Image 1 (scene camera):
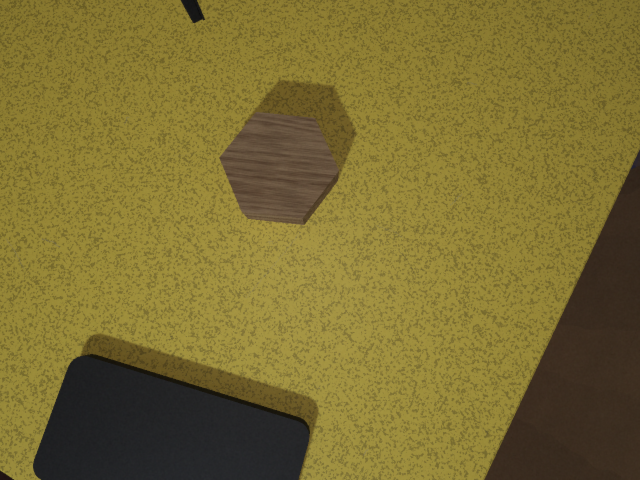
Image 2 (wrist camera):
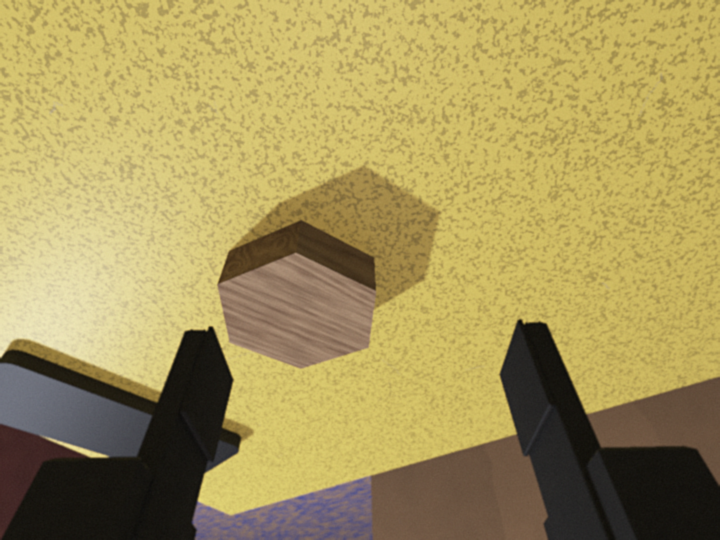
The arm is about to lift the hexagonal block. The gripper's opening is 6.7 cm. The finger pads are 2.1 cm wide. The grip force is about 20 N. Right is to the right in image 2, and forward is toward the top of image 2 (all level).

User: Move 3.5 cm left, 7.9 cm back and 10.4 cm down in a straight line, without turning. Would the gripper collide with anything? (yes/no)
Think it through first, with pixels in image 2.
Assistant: Path of the gripper's tip: [365, 351] to [296, 286]
Height above the table: 9.7 cm to -0.7 cm
After 9.7 cm, a finger hits the hexagonal block at [237, 313].
Answer: yes
